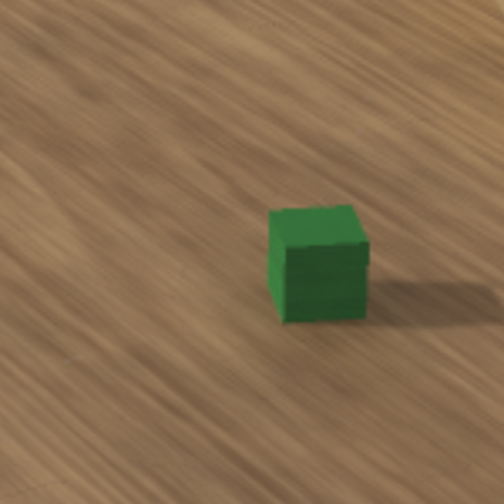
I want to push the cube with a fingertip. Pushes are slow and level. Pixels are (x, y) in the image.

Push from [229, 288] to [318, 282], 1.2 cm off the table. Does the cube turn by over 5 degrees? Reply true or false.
true
